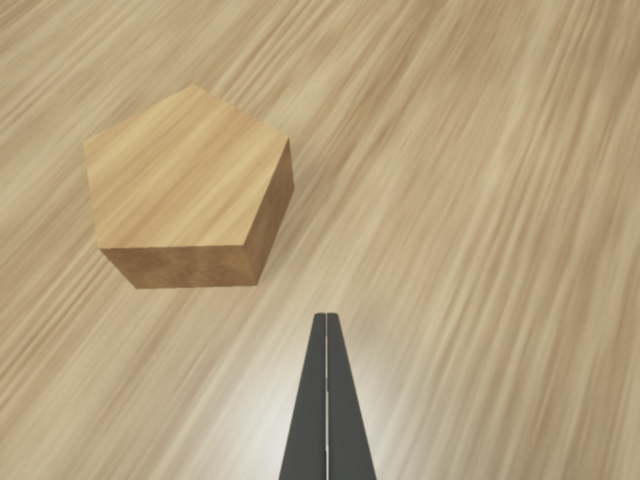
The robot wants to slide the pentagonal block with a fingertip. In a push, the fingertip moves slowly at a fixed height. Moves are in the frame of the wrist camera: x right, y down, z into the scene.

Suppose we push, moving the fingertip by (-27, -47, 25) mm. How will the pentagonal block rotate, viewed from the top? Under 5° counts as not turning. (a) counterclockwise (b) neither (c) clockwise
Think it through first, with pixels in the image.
The push goes from (326, 323) to (236, 157).
In the image, it goes mostly up.
The center of mass is at (194, 193). Projected to the push's height, it's at (190, 186).
The push's line passes right of the center of mass.
Pushing up, right of the center of mass, turns it counterclockwise.
Answer: a

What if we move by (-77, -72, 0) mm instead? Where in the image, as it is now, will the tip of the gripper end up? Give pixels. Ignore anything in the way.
(22, 38)
